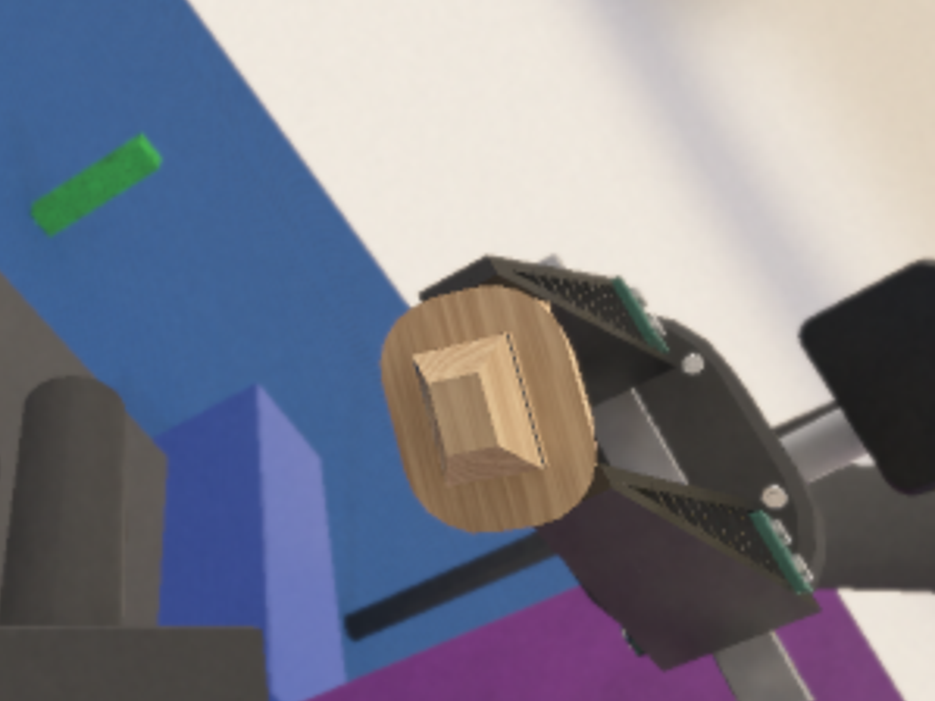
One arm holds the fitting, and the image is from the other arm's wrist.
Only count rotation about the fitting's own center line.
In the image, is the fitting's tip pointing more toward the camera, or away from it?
Toward

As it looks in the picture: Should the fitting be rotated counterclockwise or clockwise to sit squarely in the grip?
Counterclockwise

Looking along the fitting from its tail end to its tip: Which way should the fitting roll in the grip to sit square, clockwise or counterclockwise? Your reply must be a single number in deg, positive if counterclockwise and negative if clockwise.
-14
